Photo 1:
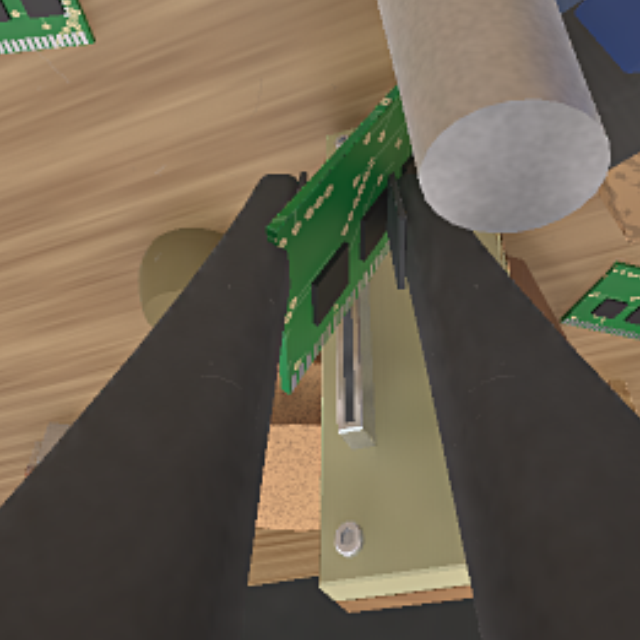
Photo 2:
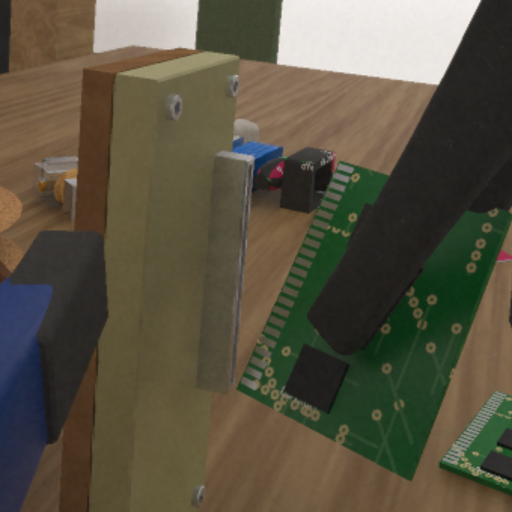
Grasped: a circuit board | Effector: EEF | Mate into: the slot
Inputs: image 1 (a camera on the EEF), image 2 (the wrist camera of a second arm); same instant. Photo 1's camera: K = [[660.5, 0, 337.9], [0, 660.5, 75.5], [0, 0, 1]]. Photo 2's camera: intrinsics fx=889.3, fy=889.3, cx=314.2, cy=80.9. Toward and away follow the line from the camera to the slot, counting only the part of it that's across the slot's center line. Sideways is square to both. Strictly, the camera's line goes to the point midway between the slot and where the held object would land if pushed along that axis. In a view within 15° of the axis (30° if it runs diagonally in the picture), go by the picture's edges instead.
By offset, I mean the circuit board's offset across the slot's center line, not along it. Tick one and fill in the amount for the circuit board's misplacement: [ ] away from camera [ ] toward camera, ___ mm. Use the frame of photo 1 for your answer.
Toward camera, 8.8 mm

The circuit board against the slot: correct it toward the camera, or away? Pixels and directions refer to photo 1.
away

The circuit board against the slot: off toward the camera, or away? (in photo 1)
toward the camera

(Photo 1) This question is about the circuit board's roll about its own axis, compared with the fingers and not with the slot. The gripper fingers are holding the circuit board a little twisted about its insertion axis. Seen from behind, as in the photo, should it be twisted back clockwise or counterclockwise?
Counterclockwise

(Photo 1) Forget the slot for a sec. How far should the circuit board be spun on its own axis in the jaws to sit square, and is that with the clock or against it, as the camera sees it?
32 degrees against the clock

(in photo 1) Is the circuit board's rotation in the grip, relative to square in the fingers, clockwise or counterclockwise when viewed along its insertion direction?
Clockwise

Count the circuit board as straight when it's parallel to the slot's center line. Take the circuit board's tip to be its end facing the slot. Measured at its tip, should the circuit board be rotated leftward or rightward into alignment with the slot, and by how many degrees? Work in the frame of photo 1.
Rightward, 19°

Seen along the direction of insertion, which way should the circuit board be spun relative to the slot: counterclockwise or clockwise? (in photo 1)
It should be spun counterclockwise.

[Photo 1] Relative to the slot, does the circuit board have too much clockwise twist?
Yes.

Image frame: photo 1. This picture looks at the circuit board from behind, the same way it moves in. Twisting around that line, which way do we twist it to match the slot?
Counterclockwise.

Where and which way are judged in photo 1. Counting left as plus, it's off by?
-4.0 mm

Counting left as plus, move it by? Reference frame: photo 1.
4.0 mm

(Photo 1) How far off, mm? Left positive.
-4.0 mm
